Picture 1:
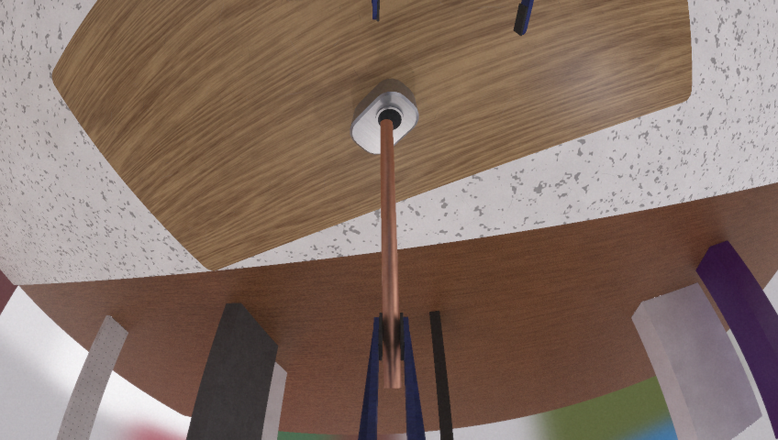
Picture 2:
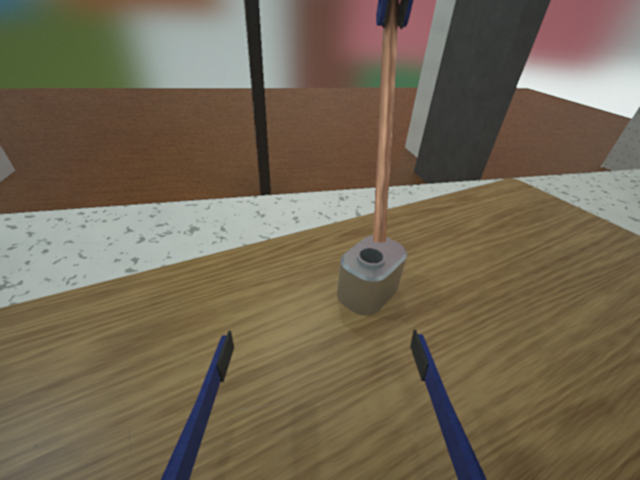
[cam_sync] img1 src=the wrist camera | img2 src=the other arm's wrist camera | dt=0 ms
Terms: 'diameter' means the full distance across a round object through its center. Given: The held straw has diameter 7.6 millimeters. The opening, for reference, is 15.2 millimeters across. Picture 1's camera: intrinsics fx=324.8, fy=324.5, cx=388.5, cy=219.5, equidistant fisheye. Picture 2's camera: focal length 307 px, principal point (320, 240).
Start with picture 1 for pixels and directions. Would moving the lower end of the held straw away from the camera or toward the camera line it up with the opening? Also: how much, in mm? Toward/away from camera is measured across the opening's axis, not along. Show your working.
Picture 1: tip at (386, 123), opening at (389, 119)
Picture 2: tip at (379, 241), opening at (371, 255)
Let g be the gap along the axis, d the offset away from picture 1's camera, and s the offset to the right in picture 1
s ≈ -2.0 mm
In picture 1 it looks 2.2 mm out along the axis: 0.38 g + 0.92 d + 0.01 s = 2.2
In picture 2 it looks 9.4 mm out along the axis: 0.78 g + 0.6 d - 0.18 s = 9.4
Solving: g = 14.3 mm, d = -3.5 mm
=> Away, 3.5 mm
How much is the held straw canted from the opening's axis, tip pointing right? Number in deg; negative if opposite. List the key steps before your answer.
Tip at (386, 123)
50 mm back along its center line: (388, 196)
If it were straight, that would be at (386, 166)
The difference has a component of 1.2 px right
At about 2.06 px/mm, that's 1.2 / 2.06 = 0.6 mm
Its back end leans asin(0.6 / 50) = 1° that way, so its tip points left
=> -1
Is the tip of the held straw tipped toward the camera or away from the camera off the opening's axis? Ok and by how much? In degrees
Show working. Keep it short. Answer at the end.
Tip at (386, 123)
50 mm back along its center line: (388, 196)
If it were straight, that would be at (386, 166)
The difference has a component of 35.2 px away from the camera
At about 1.71 px/mm, that's 35.2 / 1.71 = 20.6 mm
Its back end leans asin(20.6 / 50) = 24° that way, so its tip points toward the camera
=> Toward, 24°
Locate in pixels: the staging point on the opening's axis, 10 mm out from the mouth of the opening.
(389, 126)
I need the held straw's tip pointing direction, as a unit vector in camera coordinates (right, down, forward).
[-0.02, -0.90, 0.43]
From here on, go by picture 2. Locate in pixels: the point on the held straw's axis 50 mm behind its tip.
(383, 153)
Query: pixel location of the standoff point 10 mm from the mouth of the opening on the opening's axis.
(373, 243)
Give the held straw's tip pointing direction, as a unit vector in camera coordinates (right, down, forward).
[-0.01, 0.97, 0.23]
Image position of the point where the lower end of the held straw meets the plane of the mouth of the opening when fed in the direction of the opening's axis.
(375, 259)
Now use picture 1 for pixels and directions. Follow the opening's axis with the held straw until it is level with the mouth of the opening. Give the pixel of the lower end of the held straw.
(386, 114)
